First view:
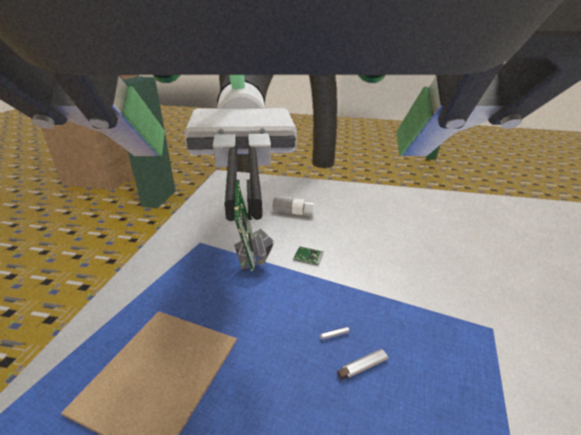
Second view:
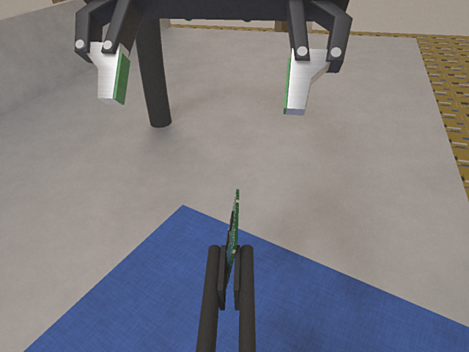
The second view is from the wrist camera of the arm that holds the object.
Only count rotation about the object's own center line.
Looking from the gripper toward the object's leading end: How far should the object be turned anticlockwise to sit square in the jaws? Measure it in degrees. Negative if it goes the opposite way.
11

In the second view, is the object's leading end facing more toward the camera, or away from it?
away
